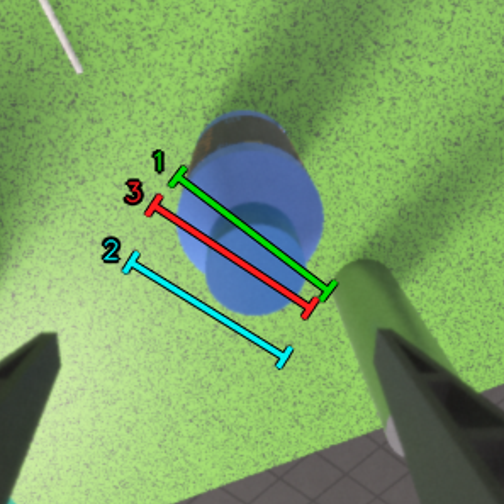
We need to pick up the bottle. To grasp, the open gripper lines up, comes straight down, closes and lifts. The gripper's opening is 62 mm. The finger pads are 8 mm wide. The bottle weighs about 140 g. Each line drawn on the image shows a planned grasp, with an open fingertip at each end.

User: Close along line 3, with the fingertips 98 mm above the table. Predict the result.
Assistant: It's held firmly, and lifts cleanly.
